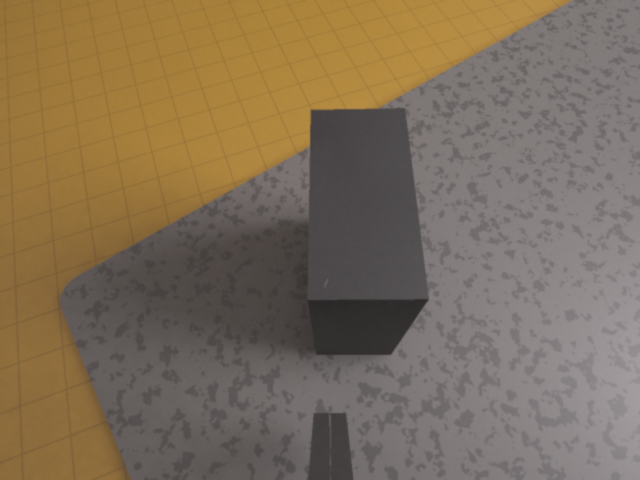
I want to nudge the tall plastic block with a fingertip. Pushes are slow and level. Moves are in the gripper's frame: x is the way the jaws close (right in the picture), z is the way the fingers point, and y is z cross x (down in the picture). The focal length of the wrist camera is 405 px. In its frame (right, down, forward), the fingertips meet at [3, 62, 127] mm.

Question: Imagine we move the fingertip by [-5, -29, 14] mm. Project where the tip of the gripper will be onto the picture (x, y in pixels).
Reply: [315, 335]

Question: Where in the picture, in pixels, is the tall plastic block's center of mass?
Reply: [355, 246]

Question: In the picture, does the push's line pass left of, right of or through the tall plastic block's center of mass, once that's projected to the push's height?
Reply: Left of it

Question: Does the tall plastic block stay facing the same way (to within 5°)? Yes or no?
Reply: No
